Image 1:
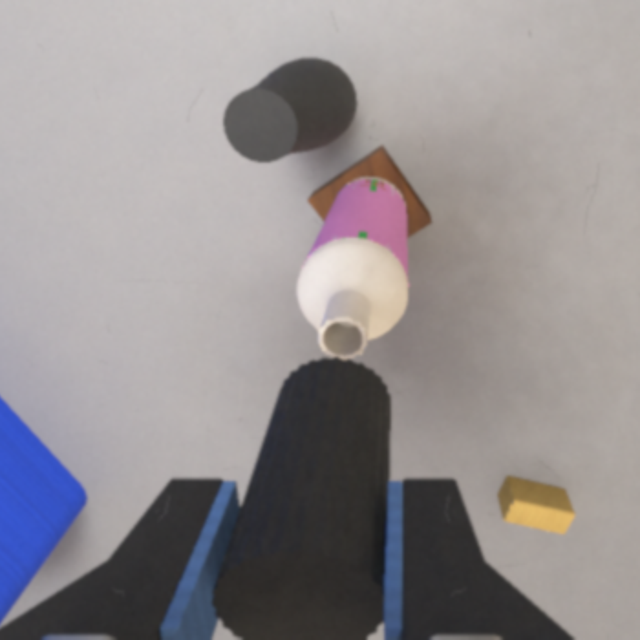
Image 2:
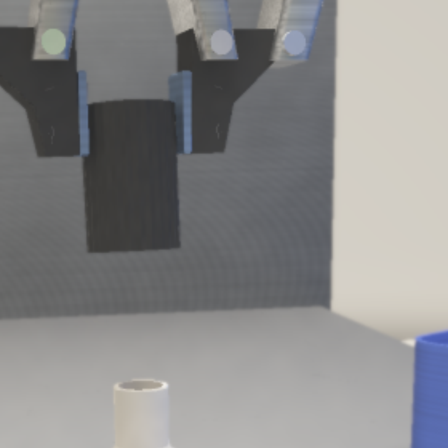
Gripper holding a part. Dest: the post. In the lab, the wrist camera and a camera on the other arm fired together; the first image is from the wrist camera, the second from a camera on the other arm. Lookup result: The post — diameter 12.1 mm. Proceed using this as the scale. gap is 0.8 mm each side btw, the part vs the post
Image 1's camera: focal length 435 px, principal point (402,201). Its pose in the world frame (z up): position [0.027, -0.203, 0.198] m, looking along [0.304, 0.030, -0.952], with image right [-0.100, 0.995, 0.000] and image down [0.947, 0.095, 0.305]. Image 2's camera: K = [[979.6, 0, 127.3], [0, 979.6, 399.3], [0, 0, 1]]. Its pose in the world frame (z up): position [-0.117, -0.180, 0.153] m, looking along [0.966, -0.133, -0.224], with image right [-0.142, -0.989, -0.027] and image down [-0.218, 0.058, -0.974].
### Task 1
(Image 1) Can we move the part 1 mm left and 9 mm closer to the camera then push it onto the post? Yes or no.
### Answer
No. That move goes the wrong way. Tilt the part's tail end 3° closer to the camera, pivoting on its leading end. Shift the part 1 mm left and 9 mm farther from the camera. Then guide it straight on.
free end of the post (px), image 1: (342,338)
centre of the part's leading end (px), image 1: (335,402)
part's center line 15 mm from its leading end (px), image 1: (320,487)
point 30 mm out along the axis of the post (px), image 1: (320,441)
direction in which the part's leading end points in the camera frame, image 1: [-0.01, -0.36, 0.93]
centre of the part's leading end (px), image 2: (133,250)
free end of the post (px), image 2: (140,385)
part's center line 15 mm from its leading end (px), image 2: (130,174)
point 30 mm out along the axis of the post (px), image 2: (137,247)
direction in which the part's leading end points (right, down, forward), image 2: [0.05, 0.98, 0.17]
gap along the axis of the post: 30 mm
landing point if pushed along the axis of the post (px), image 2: (137,394)
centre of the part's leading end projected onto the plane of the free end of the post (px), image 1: (354,306)

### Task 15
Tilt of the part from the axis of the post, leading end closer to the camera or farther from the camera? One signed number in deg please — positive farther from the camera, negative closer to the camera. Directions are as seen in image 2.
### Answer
-3
